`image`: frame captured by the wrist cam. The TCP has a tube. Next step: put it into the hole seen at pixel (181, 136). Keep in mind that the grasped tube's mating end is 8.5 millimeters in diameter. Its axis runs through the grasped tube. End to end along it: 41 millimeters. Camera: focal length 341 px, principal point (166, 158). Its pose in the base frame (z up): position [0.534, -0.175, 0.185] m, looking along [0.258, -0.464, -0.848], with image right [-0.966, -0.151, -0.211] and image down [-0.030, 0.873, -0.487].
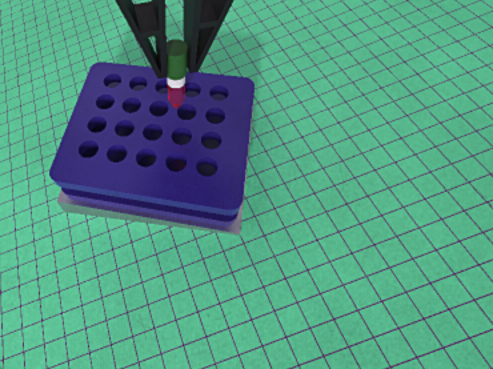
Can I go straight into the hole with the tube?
No. Move the tube 2 mm to the right and 13 mm toward the viewer. Then slide it straight in.
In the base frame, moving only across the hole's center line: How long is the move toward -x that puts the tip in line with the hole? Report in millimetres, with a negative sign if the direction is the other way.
4
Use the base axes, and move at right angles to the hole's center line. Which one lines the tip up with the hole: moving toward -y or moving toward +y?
+y
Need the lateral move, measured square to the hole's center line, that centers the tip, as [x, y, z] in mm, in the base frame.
[-4.1, 12.5, -0.7]
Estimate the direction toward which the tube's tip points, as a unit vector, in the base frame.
[0.18, 0.01, -0.98]
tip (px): (176, 106)
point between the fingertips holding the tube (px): (175, 66)
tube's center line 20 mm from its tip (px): (176, 81)
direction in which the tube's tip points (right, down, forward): [0.04, 0.48, 0.87]
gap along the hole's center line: 9 mm
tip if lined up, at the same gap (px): (181, 127)
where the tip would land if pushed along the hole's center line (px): (177, 116)
